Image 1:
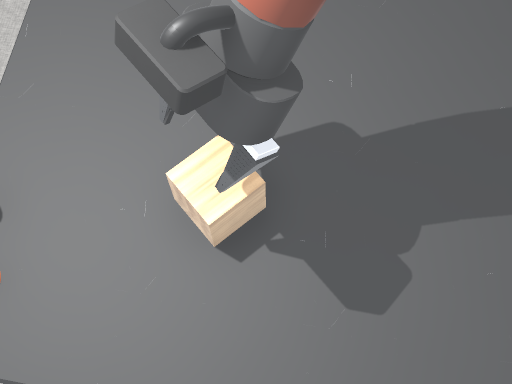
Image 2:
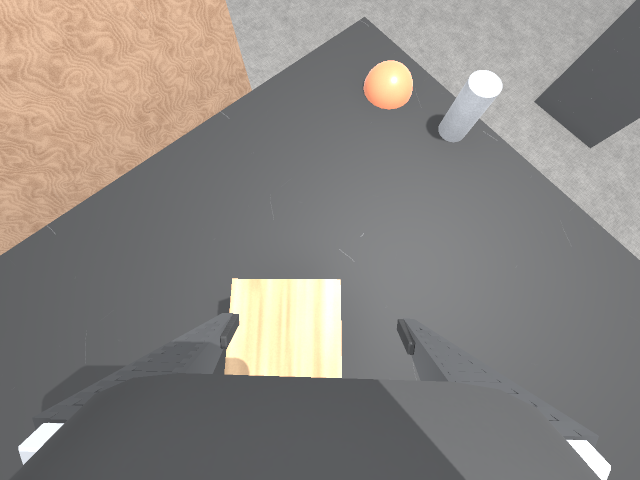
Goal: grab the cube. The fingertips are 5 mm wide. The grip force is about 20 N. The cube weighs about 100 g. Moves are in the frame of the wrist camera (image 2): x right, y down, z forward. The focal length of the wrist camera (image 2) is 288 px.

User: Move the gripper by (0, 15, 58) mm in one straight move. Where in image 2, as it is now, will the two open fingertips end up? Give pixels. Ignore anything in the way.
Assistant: (265, 318) and (370, 321)

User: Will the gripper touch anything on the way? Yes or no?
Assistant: Yes
